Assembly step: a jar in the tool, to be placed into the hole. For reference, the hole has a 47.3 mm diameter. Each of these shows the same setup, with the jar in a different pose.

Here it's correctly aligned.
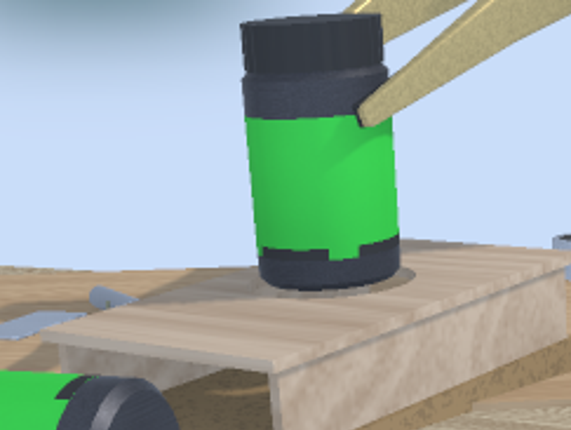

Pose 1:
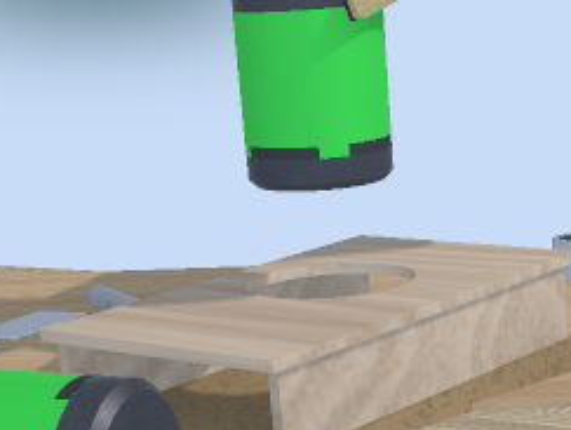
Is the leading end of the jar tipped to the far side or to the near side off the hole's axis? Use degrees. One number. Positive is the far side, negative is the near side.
0.1
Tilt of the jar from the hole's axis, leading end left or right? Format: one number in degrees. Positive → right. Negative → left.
0.1
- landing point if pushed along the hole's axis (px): (329, 280)
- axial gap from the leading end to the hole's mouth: 27.4 mm

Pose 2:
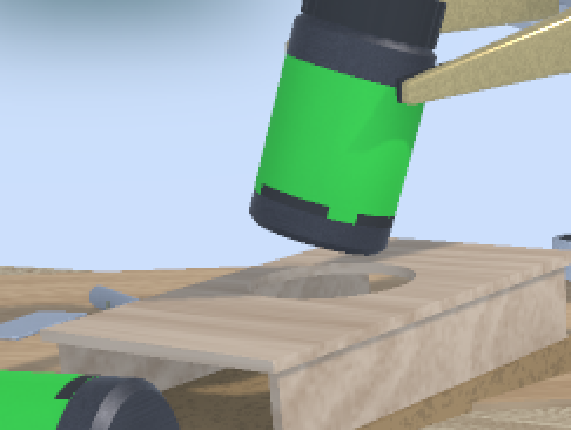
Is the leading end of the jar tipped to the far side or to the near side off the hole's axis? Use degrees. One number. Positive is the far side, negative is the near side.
-0.5
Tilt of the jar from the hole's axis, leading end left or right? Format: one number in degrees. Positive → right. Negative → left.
-18.7
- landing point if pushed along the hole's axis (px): (319, 278)
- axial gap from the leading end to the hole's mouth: 11.8 mm

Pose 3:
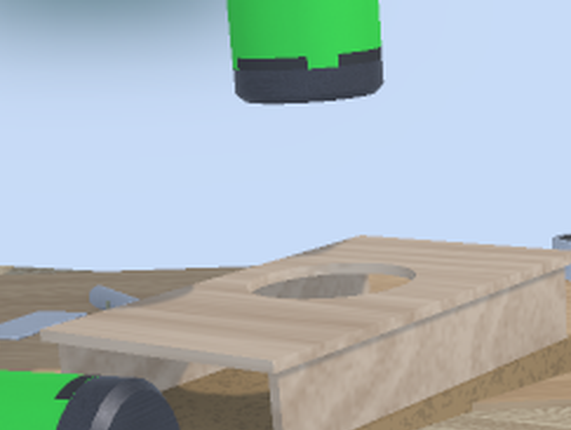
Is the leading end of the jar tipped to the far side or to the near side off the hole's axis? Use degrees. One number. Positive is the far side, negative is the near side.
0.0
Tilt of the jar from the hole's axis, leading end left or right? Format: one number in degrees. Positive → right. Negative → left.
0.0
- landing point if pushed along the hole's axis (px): (325, 282)
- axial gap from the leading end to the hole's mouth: 50.0 mm
